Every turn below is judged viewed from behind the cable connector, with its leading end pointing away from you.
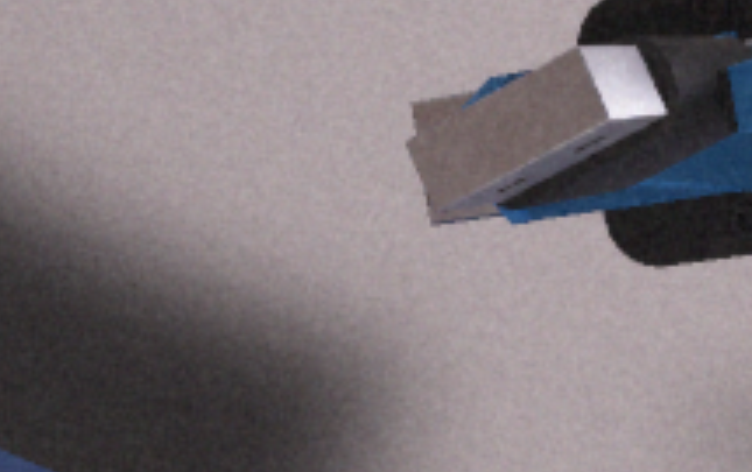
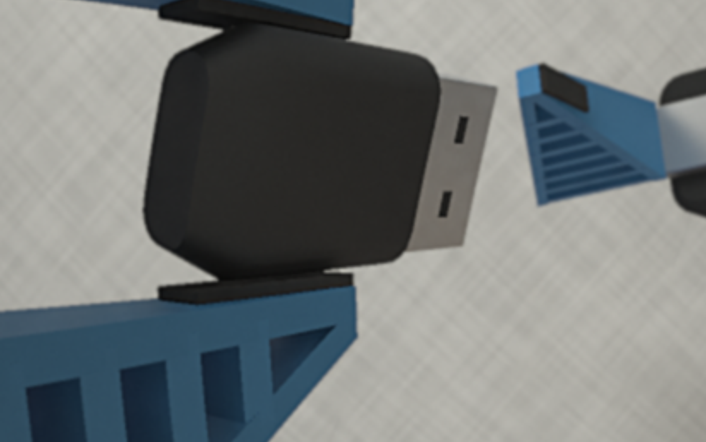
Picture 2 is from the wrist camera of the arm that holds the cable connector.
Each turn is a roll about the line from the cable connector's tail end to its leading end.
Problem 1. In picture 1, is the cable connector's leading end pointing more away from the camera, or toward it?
Toward
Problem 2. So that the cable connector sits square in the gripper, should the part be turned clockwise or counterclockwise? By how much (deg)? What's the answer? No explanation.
Counterclockwise, 17°
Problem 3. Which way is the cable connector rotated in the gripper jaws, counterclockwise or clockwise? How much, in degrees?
Clockwise, 17°
